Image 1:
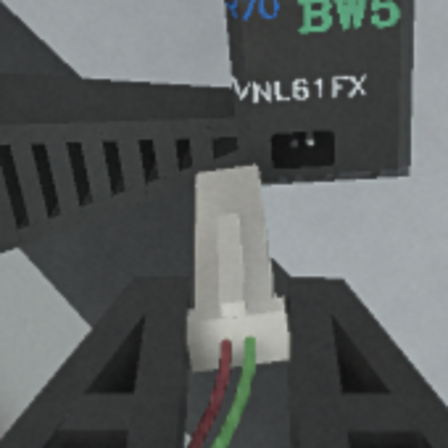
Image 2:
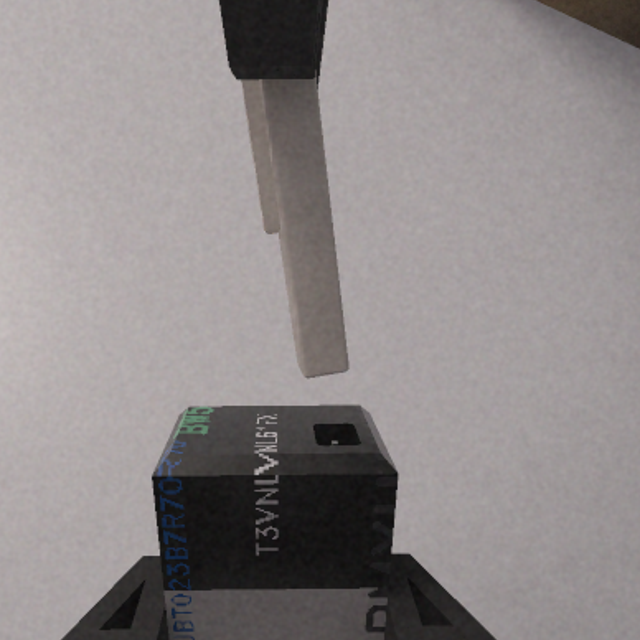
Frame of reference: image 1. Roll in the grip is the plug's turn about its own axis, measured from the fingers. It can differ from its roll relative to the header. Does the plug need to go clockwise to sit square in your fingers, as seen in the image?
Yes
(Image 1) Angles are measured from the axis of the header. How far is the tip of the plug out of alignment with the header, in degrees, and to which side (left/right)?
2 degrees, left
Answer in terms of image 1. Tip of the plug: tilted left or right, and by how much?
Left by 2°
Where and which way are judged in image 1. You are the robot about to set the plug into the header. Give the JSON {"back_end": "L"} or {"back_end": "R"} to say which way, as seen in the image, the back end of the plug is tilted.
{"back_end": "R"}
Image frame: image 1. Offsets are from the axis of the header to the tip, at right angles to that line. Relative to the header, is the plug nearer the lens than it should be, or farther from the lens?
Nearer
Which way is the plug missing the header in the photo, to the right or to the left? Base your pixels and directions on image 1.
It's missing it to the left.
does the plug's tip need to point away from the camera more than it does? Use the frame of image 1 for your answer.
no
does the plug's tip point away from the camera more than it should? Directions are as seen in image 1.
yes
